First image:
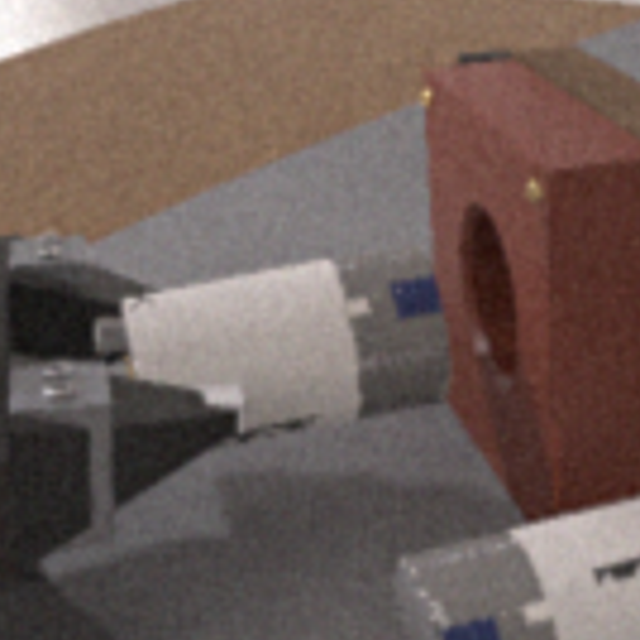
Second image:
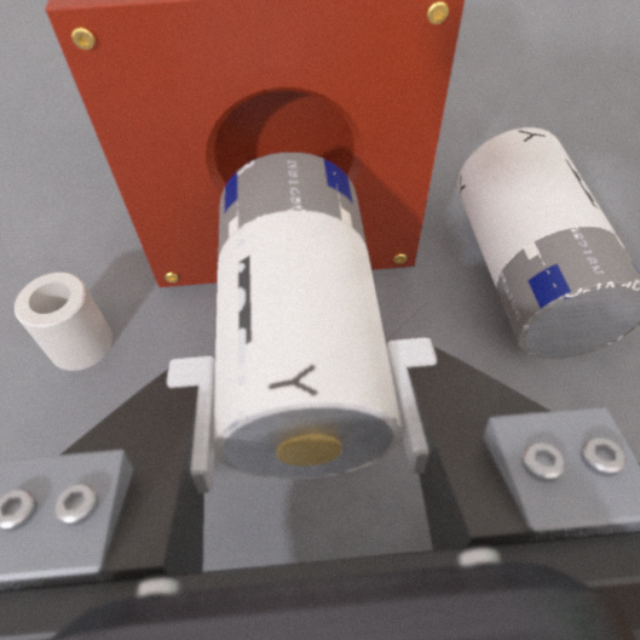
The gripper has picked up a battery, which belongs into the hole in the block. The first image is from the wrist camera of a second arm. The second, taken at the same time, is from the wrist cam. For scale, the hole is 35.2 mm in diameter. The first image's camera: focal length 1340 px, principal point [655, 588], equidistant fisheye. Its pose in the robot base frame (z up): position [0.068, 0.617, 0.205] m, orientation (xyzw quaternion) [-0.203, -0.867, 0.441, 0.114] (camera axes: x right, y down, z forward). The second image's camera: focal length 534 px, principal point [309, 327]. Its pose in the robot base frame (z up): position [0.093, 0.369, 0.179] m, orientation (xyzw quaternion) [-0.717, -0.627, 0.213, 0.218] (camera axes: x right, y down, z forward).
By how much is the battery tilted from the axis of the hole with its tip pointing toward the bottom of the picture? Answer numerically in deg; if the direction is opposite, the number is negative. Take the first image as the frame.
0.0
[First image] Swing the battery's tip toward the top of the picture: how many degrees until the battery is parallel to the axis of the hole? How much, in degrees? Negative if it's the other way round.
0.0
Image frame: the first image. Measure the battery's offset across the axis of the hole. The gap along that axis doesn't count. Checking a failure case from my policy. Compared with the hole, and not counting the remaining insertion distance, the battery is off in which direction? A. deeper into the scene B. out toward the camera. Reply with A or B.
A
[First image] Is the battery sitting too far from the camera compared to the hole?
Yes
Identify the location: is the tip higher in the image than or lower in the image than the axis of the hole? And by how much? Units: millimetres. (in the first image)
4 mm lower
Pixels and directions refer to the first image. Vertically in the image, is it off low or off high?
Low
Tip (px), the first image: [428, 323]
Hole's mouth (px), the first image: [487, 295]
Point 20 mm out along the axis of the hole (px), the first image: [394, 312]
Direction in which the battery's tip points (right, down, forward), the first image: [0.91, -0.23, 0.34]
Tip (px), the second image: [288, 209]
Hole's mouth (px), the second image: [285, 161]
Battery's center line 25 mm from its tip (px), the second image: [295, 289]
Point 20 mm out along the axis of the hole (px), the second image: [290, 217]
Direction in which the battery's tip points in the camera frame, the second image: [-0.08, -0.81, 0.58]
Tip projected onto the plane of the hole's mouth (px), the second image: [286, 174]
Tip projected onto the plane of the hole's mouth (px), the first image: [488, 312]
